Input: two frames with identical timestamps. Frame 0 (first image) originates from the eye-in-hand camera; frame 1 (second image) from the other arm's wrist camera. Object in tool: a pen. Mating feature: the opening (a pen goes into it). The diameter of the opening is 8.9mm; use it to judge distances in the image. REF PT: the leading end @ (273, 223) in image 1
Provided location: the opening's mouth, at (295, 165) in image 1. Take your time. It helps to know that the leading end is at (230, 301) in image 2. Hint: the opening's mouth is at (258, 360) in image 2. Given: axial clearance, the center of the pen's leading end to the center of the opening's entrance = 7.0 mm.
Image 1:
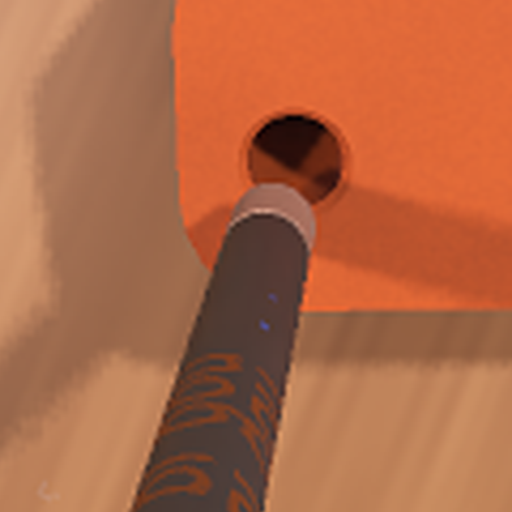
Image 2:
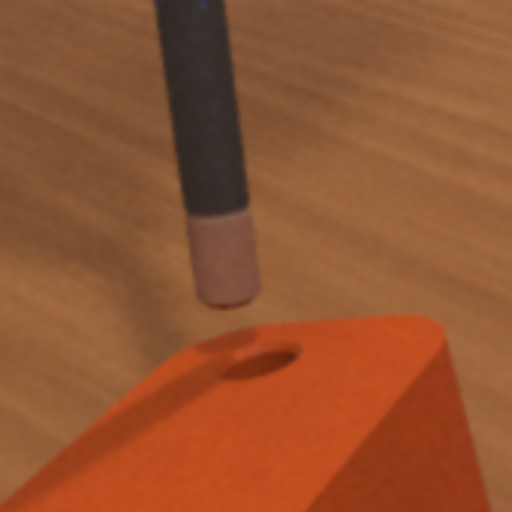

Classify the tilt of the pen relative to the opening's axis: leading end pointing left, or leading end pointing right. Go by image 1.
Right
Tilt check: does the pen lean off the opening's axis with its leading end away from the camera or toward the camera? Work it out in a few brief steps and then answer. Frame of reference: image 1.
If it were straight, the pen would be seen about 22° from end-on
It's seen about 14° from end-on
Its tail end leans 22 - 14 = 8° toward the camera, so its leading end points away from the camera
Answer: Away
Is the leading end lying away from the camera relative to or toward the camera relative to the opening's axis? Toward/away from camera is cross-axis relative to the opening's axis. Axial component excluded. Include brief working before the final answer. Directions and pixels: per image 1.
Image 1: leading end at (273, 223), opening at (295, 165)
Image 2: leading end at (230, 301), opening at (258, 360)
Let g be the gap along the axis, d the offset away from image 1's camera, and s the offset to the right in image 1
s ≈ -2.0 mm
In image 1 it looks 5.0 mm out along the axis: 0.36 g + 0.93 d + 0.01 s = 5.0
In image 2 it looks 7.7 mm out along the axis: 0.94 g + 0.2 d - 0.29 s = 7.7
Solving: g = 7.0 mm, d = 2.7 mm
Answer: Away
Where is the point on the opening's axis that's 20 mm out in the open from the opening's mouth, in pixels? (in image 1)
(297, 253)
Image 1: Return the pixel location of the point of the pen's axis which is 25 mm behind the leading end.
(253, 300)
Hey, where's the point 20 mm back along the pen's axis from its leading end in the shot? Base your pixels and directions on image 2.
(207, 135)
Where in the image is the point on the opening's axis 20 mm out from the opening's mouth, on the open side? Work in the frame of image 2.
(208, 202)
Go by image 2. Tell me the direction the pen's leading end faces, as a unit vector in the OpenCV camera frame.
[0.04, 0.91, 0.41]
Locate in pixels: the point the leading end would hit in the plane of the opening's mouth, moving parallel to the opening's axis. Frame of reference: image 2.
(246, 354)
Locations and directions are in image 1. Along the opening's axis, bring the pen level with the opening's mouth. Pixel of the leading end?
(273, 193)
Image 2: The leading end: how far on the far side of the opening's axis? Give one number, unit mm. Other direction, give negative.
3.2
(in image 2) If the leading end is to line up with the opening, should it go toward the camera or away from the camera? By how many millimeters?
3.2 mm toward
